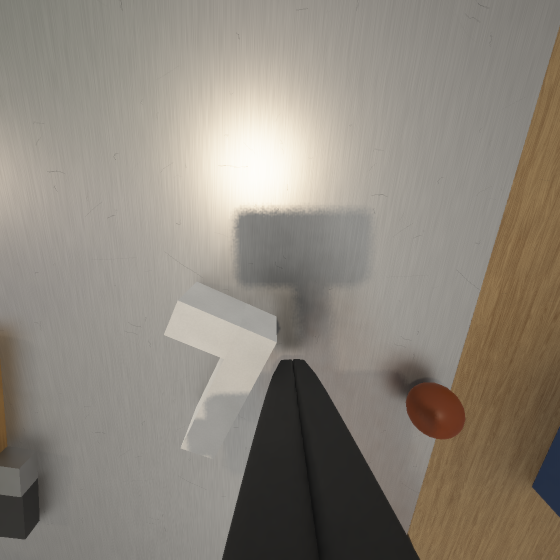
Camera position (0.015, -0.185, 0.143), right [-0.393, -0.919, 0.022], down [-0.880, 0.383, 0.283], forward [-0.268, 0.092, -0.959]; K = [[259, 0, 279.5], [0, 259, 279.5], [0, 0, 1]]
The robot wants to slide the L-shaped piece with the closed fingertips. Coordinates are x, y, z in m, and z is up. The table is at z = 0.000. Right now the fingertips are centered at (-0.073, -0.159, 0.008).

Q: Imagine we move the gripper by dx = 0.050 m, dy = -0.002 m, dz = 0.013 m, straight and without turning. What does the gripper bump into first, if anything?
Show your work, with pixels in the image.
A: Path of the gripper's tip: (292, 362) to (259, 297)
Height above the table: 0.008 m to 0.021 m
After 0.012 m, a finger hits the L-shaped piece at (263, 365).
Answer: The L-shaped piece
